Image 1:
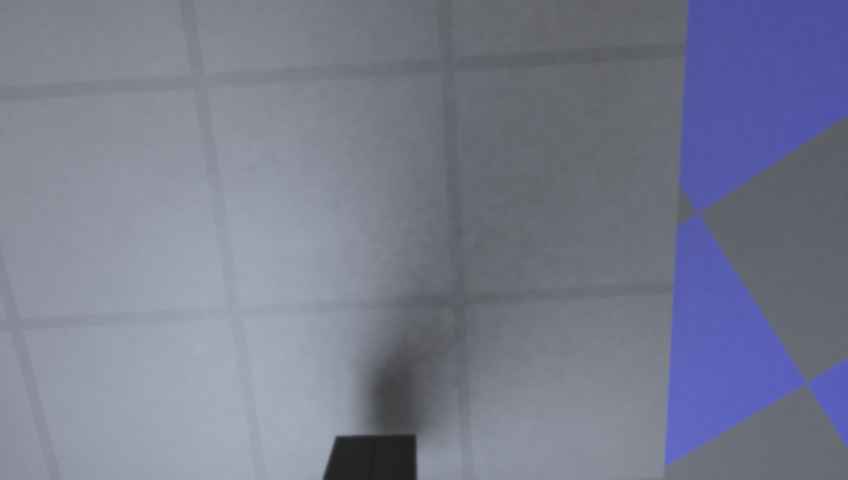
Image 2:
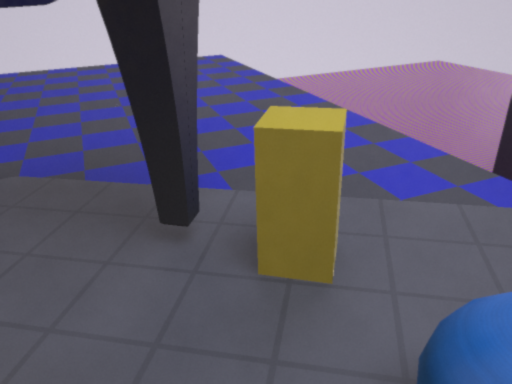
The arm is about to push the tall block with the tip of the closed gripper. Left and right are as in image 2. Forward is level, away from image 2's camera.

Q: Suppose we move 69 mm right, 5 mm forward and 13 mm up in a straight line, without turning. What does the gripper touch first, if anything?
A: The tall block
